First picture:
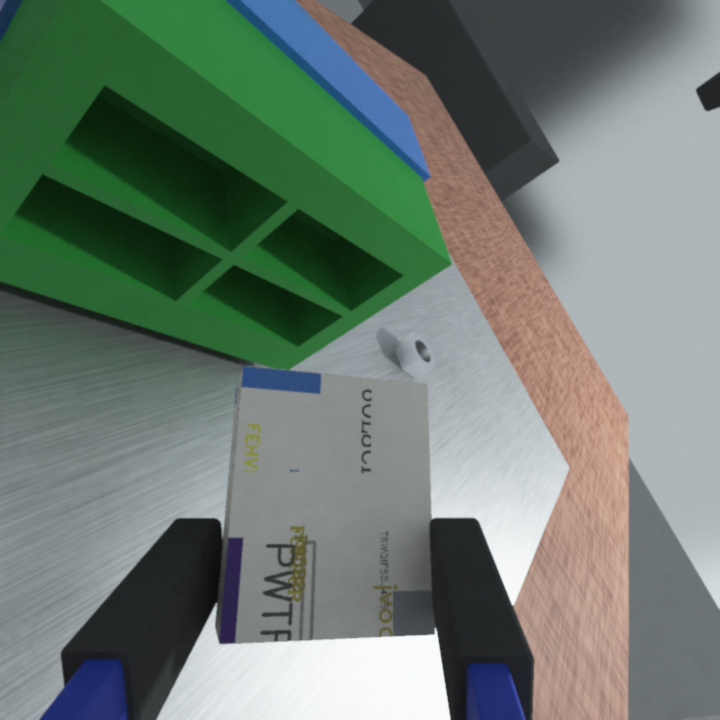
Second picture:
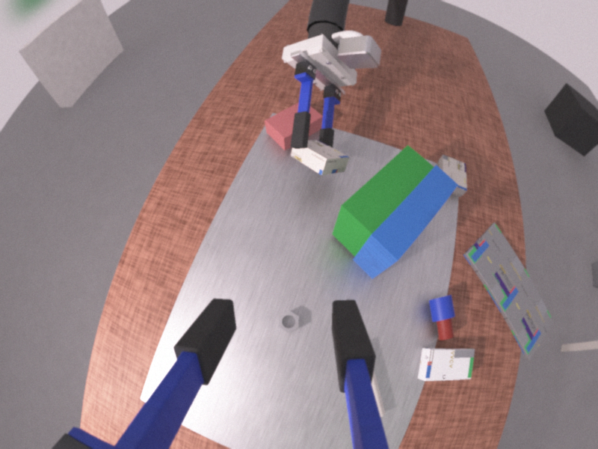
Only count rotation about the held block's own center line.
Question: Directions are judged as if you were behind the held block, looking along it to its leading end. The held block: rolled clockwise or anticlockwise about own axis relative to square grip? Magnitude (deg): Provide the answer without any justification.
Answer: clockwise, 20°

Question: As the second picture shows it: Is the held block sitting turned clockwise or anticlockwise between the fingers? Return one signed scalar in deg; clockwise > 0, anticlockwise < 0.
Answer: -20

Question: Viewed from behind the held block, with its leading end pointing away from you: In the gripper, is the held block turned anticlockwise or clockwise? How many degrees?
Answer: clockwise, 20°

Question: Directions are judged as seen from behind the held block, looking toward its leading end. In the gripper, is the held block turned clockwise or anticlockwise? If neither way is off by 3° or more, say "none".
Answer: clockwise
